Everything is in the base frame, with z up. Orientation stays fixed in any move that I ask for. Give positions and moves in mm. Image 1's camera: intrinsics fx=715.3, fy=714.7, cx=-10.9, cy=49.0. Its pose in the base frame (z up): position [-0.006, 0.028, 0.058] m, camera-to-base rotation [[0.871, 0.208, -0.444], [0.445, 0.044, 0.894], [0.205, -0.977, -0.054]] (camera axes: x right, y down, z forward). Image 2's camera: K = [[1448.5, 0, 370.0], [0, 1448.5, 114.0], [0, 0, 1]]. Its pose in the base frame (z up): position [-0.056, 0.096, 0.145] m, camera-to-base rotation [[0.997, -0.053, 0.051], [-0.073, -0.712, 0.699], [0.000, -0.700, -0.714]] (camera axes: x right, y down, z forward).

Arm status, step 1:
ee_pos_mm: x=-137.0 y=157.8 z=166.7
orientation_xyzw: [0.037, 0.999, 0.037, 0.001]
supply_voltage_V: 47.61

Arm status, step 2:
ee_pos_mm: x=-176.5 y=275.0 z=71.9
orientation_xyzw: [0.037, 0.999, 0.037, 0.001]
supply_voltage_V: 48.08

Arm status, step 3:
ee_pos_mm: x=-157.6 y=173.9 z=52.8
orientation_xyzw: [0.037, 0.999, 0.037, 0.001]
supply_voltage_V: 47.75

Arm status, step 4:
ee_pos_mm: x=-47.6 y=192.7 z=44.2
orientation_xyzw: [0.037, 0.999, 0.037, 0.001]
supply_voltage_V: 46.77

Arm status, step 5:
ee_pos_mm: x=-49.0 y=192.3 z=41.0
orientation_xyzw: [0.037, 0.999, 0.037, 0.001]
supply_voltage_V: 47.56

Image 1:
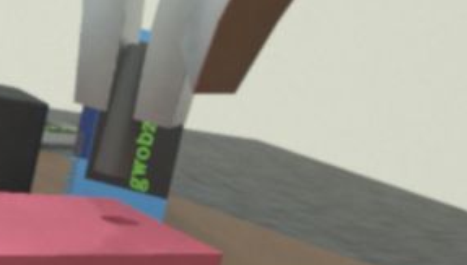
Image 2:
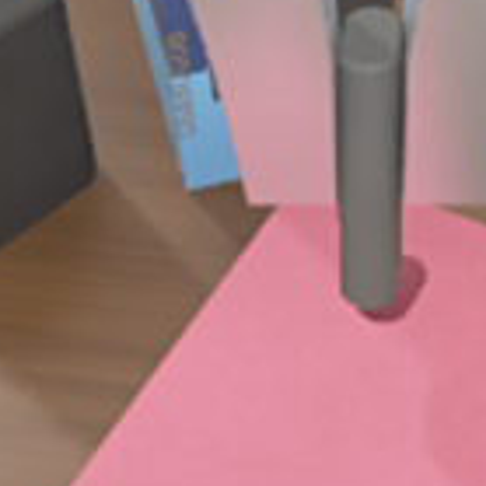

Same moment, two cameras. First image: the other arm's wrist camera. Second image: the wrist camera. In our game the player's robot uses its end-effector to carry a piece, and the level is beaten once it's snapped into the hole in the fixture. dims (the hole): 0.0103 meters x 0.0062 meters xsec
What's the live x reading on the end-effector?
-49.0
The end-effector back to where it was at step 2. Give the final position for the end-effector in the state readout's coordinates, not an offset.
x=-176.5 y=275.0 z=71.9
